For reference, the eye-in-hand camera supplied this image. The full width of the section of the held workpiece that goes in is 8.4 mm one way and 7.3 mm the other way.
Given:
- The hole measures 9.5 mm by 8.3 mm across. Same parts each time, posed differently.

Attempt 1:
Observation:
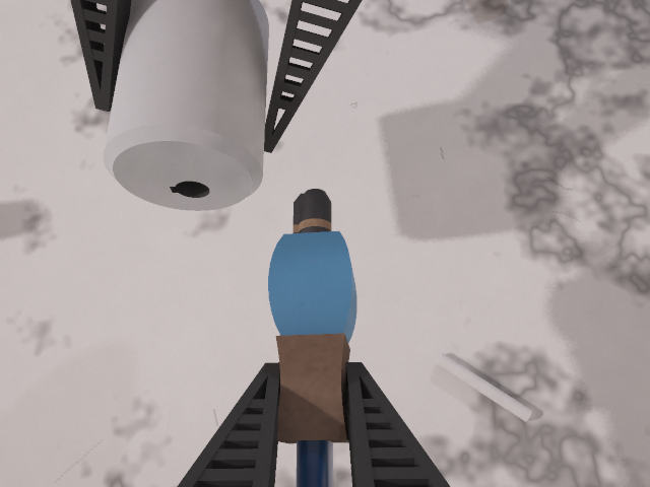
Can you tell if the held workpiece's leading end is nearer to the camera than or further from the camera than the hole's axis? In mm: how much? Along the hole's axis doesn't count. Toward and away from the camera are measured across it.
12 mm nearer

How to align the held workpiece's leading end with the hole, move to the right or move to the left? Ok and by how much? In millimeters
29 mm left

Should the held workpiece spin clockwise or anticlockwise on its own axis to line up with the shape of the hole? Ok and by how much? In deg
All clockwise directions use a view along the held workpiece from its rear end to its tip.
8° clockwise

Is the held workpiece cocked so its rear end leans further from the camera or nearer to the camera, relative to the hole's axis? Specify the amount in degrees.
1° further
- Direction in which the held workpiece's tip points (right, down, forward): [-0.01, -0.93, 0.38]
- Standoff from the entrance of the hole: 6 mm

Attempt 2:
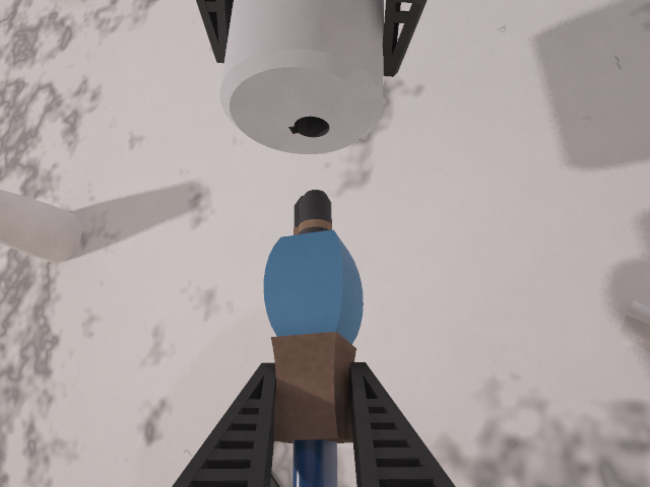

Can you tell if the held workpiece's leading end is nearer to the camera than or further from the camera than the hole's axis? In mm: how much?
4 mm further

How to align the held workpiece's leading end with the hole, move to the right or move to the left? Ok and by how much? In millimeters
2 mm left

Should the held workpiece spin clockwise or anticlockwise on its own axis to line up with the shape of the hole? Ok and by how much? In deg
1° anticlockwise

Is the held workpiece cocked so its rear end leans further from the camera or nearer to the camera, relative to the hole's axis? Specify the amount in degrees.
1° nearer
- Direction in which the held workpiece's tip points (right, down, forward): [-0.01, -0.92, 0.39]
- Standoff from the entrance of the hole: 15 mm

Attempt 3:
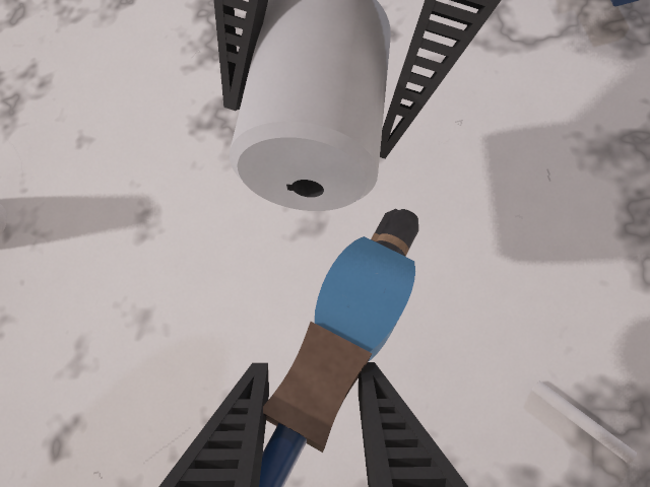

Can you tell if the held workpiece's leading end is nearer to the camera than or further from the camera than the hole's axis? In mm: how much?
9 mm nearer

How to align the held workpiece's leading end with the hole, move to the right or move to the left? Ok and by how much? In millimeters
25 mm left

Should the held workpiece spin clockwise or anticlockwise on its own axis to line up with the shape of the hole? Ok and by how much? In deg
6° anticlockwise

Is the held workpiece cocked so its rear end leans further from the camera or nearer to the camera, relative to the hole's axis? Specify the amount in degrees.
1° further
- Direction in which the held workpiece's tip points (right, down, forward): [0.47, -0.80, 0.37]
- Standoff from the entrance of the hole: 10 mm

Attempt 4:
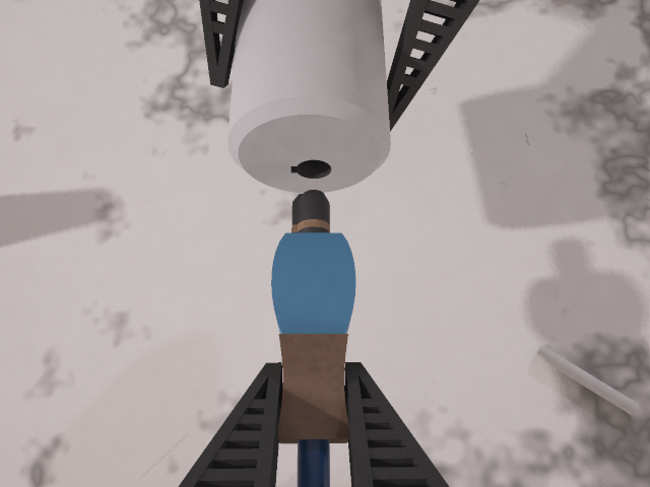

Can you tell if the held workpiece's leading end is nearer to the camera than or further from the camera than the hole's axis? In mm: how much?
0 mm

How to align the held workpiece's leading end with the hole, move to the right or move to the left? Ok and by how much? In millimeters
0 mm

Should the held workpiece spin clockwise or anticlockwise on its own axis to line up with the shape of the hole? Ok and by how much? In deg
0°

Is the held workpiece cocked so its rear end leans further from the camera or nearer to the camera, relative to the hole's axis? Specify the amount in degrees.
0°
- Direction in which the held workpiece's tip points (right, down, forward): [-0.01, -0.92, 0.39]
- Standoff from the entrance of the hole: 7 mm

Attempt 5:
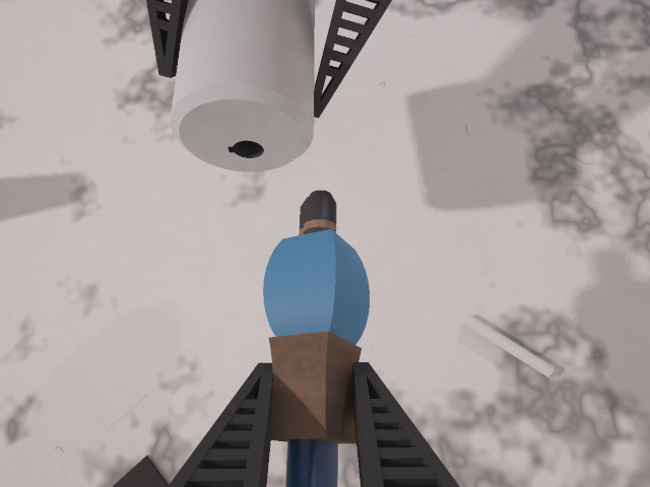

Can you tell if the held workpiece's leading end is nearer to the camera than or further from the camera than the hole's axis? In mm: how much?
14 mm nearer

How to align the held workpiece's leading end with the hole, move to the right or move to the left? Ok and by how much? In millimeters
18 mm left

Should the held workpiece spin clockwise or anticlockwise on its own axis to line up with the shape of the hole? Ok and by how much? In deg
29° clockwise

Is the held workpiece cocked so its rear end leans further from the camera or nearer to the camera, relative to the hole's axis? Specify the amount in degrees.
0°
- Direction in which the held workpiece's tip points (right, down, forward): [0.02, -0.92, 0.39]
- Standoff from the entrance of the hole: 21 mm

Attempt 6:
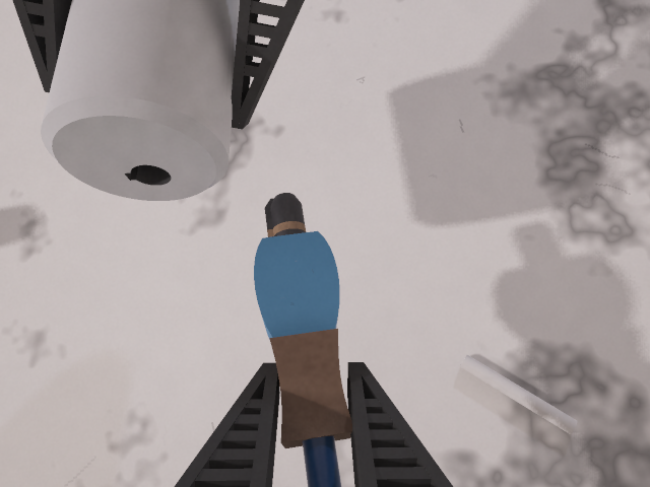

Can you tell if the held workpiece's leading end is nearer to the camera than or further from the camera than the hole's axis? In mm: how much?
3 mm further

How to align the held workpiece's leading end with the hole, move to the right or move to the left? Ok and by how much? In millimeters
29 mm left

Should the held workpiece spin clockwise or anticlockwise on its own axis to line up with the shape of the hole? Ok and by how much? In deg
7° anticlockwise

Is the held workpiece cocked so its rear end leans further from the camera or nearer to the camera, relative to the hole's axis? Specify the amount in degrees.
3° nearer
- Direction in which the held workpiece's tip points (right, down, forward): [-0.15, -0.90, 0.40]
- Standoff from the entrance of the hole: 1 mm

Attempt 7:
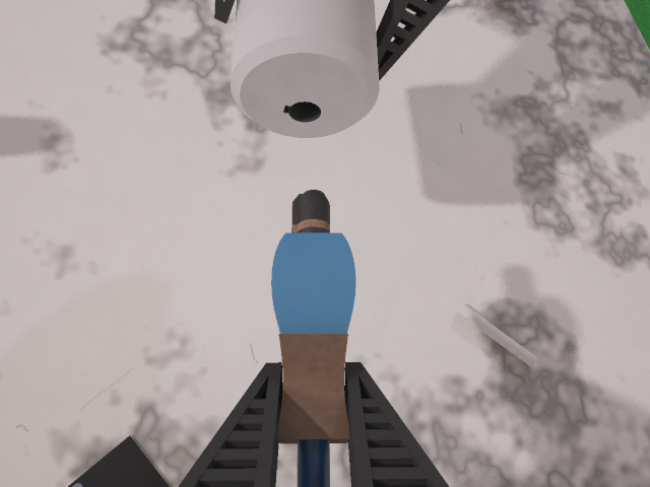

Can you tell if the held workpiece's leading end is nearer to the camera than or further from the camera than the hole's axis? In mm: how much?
4 mm nearer

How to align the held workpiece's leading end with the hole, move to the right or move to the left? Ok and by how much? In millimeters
2 mm left

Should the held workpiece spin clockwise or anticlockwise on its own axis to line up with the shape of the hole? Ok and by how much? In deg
13° clockwise

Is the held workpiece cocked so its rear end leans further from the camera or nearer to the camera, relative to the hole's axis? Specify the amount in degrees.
0°
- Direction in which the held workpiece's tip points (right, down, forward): [-0.01, -0.92, 0.39]
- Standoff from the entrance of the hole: 26 mm
